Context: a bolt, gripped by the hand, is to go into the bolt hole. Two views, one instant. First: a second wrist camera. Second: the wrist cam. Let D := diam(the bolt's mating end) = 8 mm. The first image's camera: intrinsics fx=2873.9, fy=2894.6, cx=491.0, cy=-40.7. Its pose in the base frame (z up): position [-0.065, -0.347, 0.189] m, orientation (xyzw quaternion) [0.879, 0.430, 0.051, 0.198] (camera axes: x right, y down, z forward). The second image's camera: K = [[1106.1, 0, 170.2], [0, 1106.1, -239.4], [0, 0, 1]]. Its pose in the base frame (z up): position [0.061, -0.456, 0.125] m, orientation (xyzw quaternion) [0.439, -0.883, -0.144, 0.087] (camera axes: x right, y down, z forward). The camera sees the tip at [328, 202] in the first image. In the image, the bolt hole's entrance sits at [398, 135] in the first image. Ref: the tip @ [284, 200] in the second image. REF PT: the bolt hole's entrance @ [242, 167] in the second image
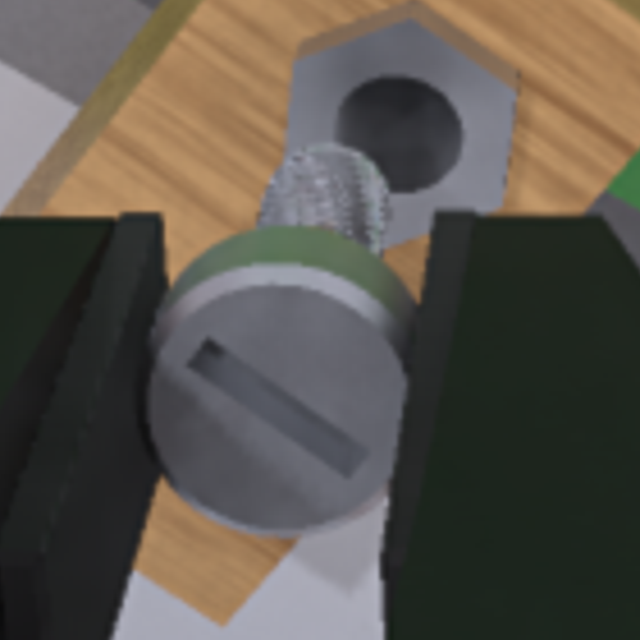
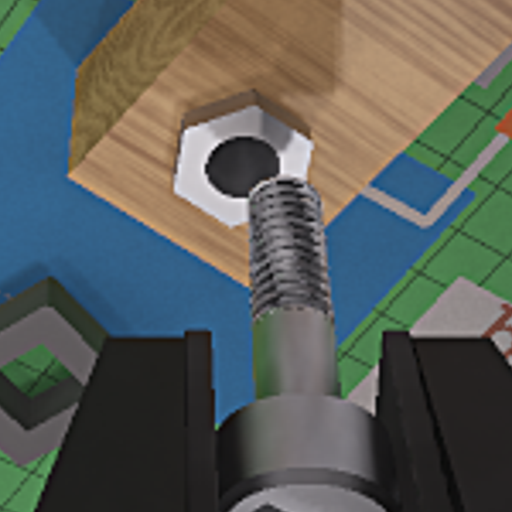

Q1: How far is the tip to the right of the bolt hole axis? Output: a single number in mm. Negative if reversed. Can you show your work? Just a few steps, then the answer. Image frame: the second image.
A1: Tip at [284, 200], bolt hole at [242, 167]
Gap along the axis ≈ 6.8 mm
Pushed straight in, it lands at [276, 157]
Its miss has a component of 34.8 px to the right
Scale that way ≈ 8.98 px/mm
Offset = 34.8 / 8.98 = 3.9 mm
Answer: +3.9
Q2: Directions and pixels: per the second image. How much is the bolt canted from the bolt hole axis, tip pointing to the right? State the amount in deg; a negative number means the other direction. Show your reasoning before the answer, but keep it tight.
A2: Tip at [284, 200]
20 mm back along its center line: [296, 383]
If it were straight, that would be at [312, 359]
The difference has a component of 18.5 px to the left
At about 11.25 px/mm, that's 18.5 / 11.25 = 1.6 mm
Its tail end leans asin(1.6 / 20) = 5° that way, so its tip points to the right
Answer: +5
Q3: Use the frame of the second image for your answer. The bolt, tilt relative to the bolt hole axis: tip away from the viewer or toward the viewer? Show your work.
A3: Tip at [284, 200]
20 mm back along its center line: [296, 383]
If it were straight, that would be at [312, 359]
The difference has a component of 24.2 px away from the viewer
At about 8.51 px/mm, that's 24.2 / 8.51 = 2.8 mm
Its tail end leans asin(2.8 / 20) = 8° that way, so its tip points toward the viewer
Answer: toward
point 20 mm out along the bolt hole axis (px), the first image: [360, 290]
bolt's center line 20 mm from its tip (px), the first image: [299, 320]
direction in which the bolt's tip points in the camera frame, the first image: [0.02, -0.25, 0.97]
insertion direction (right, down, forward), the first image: [0.08, -0.39, 0.92]
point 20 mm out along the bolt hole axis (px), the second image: [261, 311]
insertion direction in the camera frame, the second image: [-0.03, -0.33, 0.94]
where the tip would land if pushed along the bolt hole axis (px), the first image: [342, 152]
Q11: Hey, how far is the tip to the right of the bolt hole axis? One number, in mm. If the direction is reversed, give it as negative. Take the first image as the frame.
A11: -3.2
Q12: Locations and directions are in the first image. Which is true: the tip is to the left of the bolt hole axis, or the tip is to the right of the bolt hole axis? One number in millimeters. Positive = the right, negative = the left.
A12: -3.2
